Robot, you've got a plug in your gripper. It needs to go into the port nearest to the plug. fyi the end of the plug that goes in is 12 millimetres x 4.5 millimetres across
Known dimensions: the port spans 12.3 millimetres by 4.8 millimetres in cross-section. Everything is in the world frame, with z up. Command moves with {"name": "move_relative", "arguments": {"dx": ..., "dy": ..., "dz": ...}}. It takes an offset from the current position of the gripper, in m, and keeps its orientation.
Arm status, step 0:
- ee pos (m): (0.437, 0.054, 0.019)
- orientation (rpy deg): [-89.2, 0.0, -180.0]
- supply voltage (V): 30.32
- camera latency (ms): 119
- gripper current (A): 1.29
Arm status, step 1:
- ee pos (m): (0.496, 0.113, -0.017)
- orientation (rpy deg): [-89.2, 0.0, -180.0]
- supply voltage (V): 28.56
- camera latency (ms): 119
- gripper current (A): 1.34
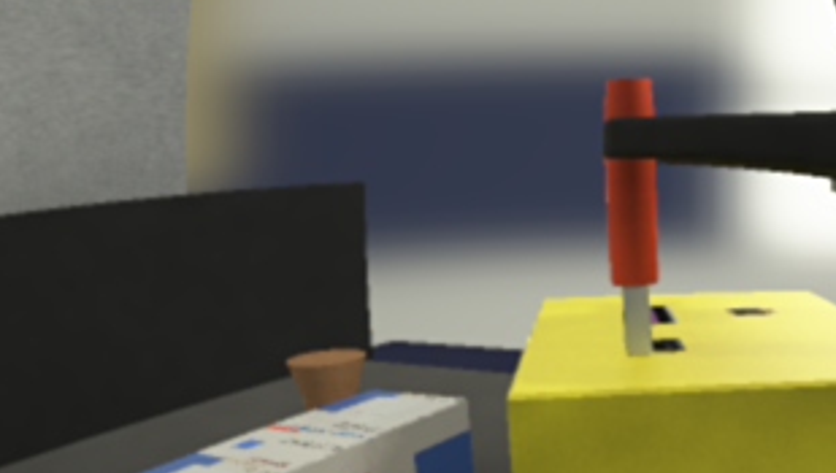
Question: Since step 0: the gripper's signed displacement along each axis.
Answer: (0.059, 0.059, -0.036)
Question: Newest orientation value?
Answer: [-89.2, 0.0, -180.0]
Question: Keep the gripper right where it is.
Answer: {"name": "move_relative", "arguments": {"dx": 0.000, "dy": 0.000, "dz": 0.000}}
